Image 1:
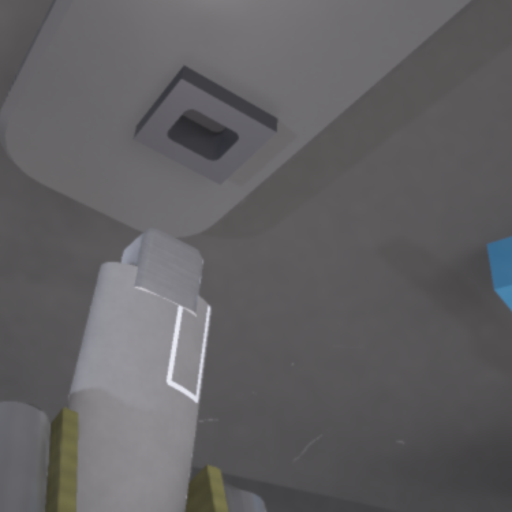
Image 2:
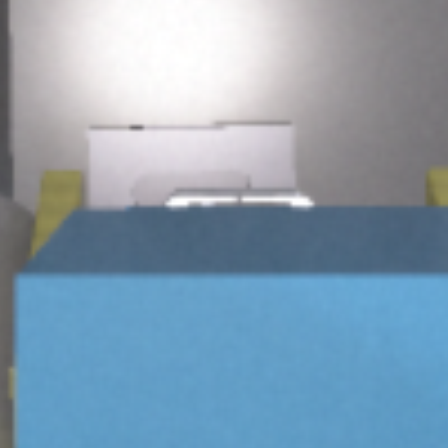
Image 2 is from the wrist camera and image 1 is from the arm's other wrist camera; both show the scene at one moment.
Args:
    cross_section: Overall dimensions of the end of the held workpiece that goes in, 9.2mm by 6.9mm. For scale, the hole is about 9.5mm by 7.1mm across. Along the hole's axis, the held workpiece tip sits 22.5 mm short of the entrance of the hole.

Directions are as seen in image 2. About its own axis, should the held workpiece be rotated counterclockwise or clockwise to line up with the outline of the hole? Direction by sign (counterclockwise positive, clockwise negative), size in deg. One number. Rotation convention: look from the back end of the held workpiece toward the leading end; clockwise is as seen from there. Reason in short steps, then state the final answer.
Across its leading end, its midline runs from (174, 239) to (295, 239)
Matched to the hole, that would run from (174, 241) to (295, 238)
So it's rolled about 1° clockwise
Answer: 1

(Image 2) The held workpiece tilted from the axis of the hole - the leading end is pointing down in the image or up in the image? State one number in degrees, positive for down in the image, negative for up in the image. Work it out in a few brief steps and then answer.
Leading end at (234, 239)
50 mm back along its center line: (280, 386)
If it were straight, that would be at (291, 423)
The difference has a component of 36.1 px up in the image
At about 30.23 px/mm, that's 36.1 / 30.23 = 1.2 mm
Its back end leans asin(1.2 / 50) = 1° that way, so its leading end points down in the image
Answer: 1

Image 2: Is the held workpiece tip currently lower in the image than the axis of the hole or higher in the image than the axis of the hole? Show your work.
Leading end at (234, 239), hole at (193, 216)
Gap along the axis ≈ 22.5 mm
Pushed straight in, it lands at (223, 204)
Its miss has a component of 12.8 px up in the image
Scale that way ≈ 12.83 px/mm
Offset = 12.8 / 12.83 = 1.0 mm
Answer: higher
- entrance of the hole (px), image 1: (202, 136)
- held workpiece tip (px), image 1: (164, 249)
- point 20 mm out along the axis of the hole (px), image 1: (186, 238)
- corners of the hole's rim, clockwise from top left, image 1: (188, 106), (242, 136), (215, 163), (163, 135)
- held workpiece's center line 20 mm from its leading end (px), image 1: (139, 386)
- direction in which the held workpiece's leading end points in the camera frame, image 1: [0.20, -0.82, 0.53]
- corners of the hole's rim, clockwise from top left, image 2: (132, 173), (251, 170), (254, 261), (135, 264)
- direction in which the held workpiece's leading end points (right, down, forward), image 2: [0.04, 0.15, 0.99]
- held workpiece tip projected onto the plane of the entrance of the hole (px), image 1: (185, 132)

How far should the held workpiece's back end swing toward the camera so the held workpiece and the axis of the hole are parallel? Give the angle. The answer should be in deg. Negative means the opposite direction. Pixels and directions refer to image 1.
1
